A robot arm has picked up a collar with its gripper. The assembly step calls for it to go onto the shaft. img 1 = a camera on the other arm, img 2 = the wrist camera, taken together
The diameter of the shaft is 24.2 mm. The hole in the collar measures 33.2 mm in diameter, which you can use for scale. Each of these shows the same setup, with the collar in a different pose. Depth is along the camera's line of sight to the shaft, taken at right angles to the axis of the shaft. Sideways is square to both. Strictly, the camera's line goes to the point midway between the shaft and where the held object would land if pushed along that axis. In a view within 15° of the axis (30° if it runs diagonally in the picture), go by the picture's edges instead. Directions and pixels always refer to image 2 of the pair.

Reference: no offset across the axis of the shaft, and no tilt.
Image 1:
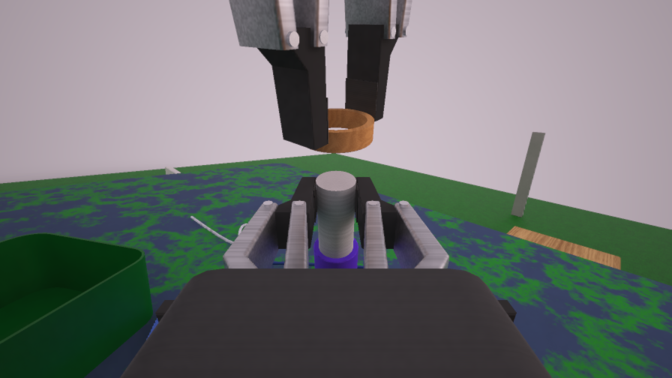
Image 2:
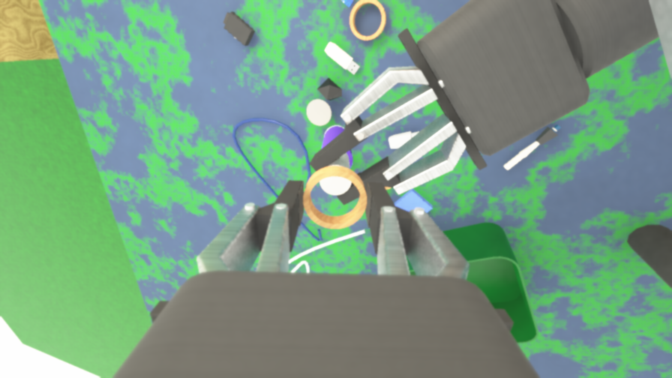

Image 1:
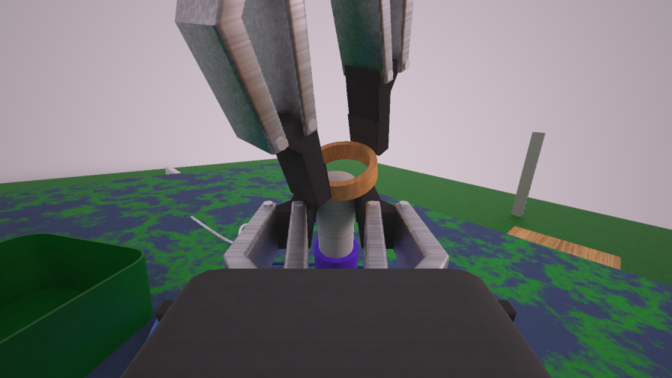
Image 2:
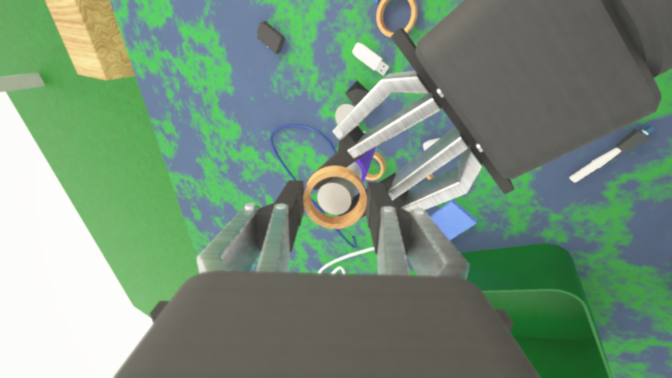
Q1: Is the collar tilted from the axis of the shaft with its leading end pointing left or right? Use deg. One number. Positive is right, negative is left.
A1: -11
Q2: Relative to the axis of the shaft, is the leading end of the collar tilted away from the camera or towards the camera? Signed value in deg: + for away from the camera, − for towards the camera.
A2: 7
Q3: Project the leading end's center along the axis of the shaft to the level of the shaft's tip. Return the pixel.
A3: (337, 190)
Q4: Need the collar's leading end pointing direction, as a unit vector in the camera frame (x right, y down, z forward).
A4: [0.01, -0.38, 0.93]
